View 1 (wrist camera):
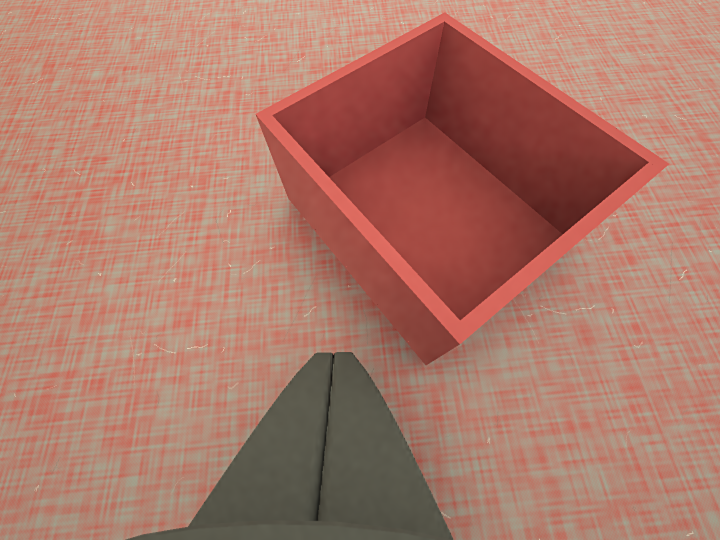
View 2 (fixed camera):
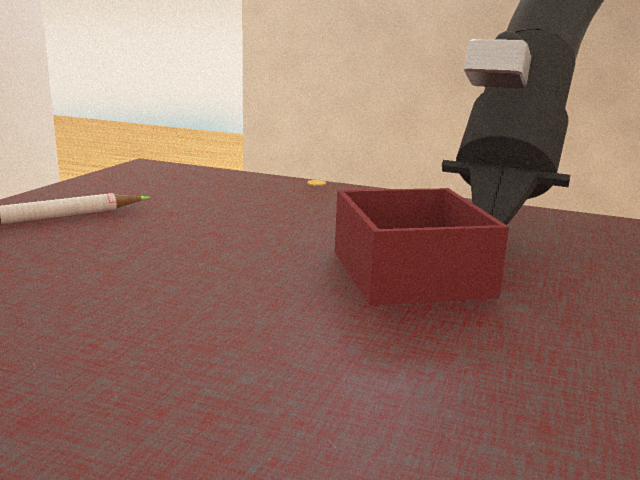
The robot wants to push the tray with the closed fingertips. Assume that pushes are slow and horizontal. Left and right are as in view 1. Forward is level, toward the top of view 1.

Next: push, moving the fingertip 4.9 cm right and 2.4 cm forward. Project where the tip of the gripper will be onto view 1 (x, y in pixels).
[480, 289]

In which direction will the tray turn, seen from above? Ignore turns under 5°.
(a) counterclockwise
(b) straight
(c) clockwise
a

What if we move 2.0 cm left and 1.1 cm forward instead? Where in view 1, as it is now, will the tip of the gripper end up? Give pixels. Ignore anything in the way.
[275, 327]

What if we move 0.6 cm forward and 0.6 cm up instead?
[333, 338]
